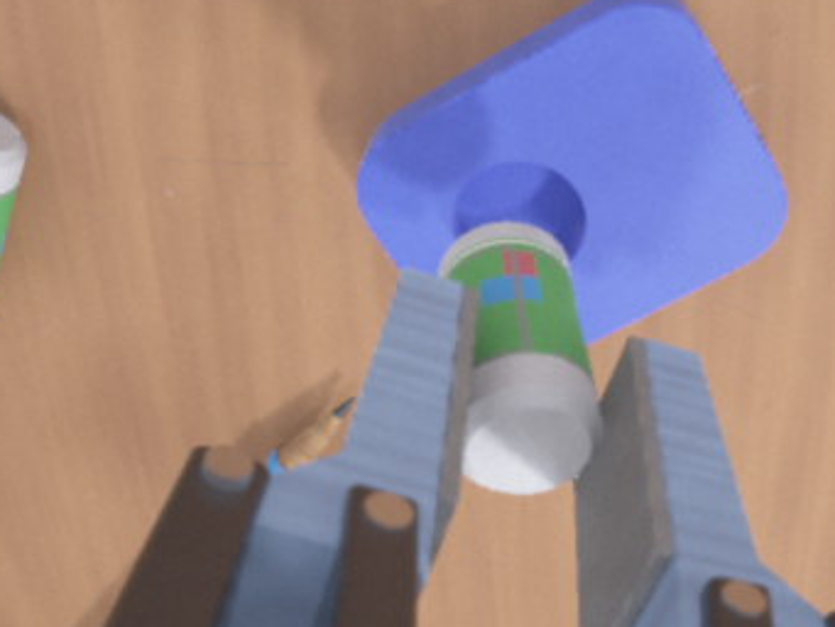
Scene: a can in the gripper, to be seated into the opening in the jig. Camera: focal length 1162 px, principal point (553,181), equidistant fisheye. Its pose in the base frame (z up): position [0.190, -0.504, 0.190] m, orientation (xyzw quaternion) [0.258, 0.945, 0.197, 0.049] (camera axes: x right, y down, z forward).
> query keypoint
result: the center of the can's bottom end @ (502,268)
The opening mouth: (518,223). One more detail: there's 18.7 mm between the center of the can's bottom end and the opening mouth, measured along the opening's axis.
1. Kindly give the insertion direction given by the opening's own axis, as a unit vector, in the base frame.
[0.00, 0.00, -1.00]
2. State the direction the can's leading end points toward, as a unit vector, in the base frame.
[0.01, -0.20, -0.98]
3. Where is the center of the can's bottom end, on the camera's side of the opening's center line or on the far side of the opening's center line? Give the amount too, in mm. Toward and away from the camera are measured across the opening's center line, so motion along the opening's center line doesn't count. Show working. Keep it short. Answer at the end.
Leading end at (502,268), opening at (518,223)
Gap along the axis ≈ 18.7 mm
Pushed straight in, it lands at (506,216)
Its miss has a component of 6.3 px towards the camera
Scale that way ≈ 5.34 px/mm
Offset = 6.3 / 5.34 = 1.2 mm
So: 1.2 mm to the camera's side
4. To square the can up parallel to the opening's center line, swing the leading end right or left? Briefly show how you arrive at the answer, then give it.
Leading end at (502,268)
30 mm back along its center line: (522,402)
If it were straight, that would be at (496,373)
The difference has a component of 27.4 px right
At about 7.52 px/mm, that's 27.4 / 7.52 = 3.6 mm
Its back end leans asin(3.6 / 30) = 7° that way, so its leading end points left
So: right
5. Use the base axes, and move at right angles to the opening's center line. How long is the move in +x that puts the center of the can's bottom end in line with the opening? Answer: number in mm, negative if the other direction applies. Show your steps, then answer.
Move right ≈ 2.2 mm, along [-0.83, 0.56, 0.00]
Move away from the camera ≈ 1.2 mm, along [0.56, 0.83, 0.00]
x: 2.2 × -0.83 + 1.2 × 0.56 = -1.2 mm
So: -1.2
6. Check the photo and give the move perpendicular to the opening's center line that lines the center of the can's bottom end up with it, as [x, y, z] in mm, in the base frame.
[-1.2, 2.2, 0.0]
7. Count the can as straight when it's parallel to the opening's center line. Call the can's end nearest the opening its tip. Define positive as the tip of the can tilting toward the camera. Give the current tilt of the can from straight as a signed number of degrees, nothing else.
9
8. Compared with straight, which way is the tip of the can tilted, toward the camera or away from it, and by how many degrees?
Toward the camera, 9°
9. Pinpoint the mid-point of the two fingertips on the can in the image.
(528,378)
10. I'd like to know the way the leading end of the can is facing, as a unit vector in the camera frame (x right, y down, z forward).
[-0.12, -0.54, 0.83]
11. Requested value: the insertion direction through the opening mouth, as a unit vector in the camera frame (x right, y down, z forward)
[-0.01, -0.40, 0.92]
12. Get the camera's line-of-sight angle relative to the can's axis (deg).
38
